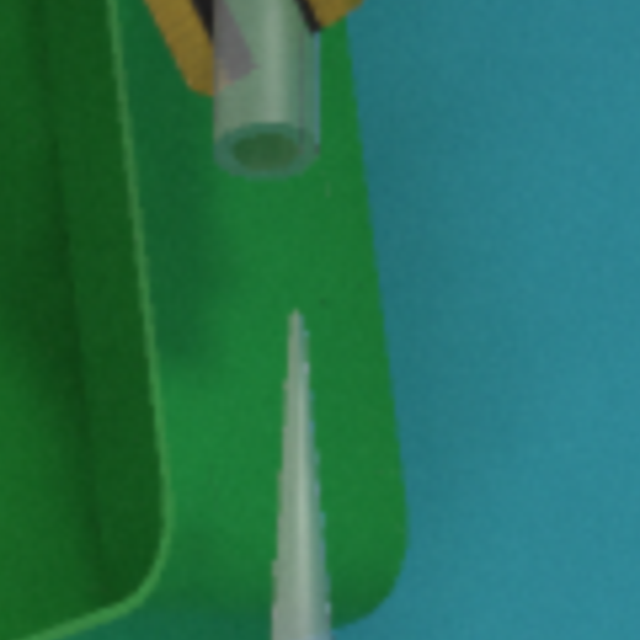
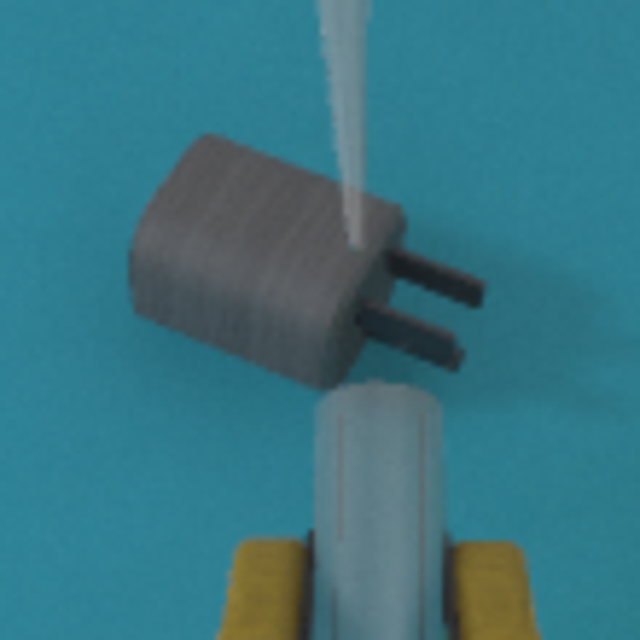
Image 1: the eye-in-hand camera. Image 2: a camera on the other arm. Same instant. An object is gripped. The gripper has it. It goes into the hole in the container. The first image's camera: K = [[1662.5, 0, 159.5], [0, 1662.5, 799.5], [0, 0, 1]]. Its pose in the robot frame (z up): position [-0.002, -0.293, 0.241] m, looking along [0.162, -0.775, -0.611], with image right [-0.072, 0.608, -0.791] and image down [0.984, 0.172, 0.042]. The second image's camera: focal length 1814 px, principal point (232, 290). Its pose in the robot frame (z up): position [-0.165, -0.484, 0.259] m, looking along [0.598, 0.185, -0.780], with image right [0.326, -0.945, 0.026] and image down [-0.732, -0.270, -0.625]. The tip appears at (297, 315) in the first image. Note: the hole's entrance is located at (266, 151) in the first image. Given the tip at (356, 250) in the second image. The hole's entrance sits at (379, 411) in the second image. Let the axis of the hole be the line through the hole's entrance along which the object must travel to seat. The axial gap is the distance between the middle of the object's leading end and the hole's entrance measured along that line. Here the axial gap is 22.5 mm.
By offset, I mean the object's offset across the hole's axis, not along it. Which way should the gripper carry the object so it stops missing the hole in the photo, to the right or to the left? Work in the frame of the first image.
It should carry it to the left.
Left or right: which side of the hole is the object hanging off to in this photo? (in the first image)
right
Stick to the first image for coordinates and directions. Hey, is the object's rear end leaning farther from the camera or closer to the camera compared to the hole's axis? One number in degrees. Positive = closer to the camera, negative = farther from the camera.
4
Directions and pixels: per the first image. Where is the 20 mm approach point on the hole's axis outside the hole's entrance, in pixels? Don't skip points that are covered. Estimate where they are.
(266, 297)
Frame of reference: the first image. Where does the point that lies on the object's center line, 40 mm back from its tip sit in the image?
(301, 613)
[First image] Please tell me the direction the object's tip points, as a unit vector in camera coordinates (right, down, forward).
[0.01, -0.97, 0.23]
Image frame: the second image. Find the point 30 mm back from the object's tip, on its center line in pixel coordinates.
(345, 42)
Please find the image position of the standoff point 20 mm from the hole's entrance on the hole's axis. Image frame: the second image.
(380, 256)
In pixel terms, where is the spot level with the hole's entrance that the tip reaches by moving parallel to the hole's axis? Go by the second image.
(354, 422)
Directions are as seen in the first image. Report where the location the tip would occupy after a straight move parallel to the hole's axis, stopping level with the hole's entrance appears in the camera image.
(296, 151)
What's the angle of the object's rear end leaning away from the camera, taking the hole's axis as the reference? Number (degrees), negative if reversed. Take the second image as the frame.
-3
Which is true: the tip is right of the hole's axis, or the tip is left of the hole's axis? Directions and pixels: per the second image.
Left
